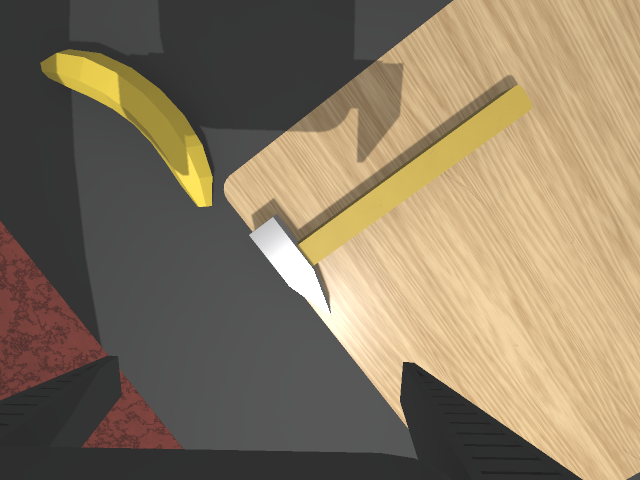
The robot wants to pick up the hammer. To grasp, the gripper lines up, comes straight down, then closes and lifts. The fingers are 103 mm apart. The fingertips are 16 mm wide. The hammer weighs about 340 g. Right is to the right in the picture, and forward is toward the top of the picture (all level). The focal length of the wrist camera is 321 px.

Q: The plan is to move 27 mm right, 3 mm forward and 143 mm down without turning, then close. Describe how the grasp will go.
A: It's held firmly, and lifts cleanly.

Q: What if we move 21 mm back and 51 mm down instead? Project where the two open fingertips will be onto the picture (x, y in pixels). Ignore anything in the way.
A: (182, 353) and (375, 358)

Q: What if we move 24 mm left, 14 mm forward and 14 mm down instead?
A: (75, 322) and (333, 328)

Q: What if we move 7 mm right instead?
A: (138, 374) and (419, 380)

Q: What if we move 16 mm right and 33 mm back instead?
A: (172, 452) and (439, 457)
